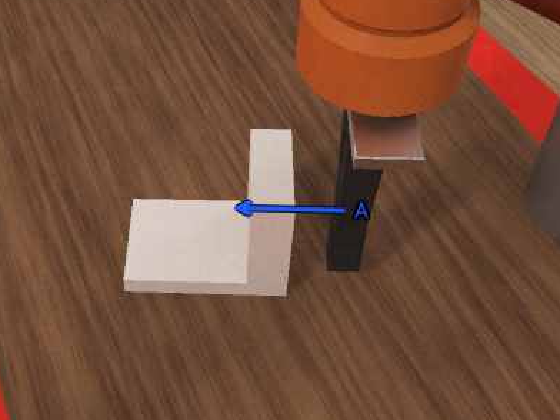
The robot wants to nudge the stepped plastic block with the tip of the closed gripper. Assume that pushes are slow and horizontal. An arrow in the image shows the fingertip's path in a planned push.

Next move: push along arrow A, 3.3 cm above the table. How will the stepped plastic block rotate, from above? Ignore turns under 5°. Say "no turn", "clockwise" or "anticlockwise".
no turn
